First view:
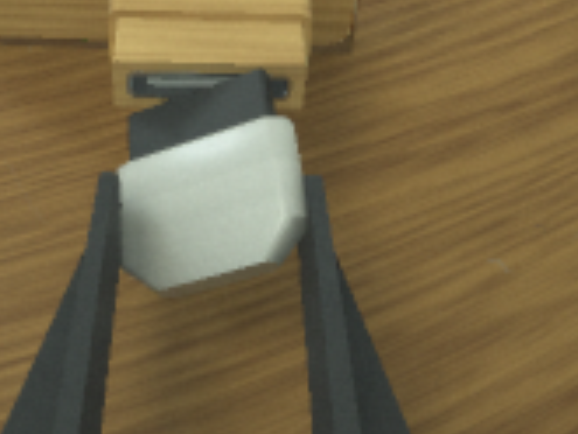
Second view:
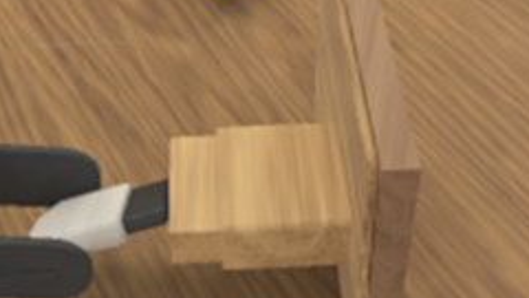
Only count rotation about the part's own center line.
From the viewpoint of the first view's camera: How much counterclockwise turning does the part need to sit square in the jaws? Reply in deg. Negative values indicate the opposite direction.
-26

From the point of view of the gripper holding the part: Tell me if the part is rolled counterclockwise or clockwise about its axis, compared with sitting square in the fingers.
Counterclockwise

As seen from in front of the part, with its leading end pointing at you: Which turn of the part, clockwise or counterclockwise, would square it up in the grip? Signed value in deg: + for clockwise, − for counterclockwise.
-26

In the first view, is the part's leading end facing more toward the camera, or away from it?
Away
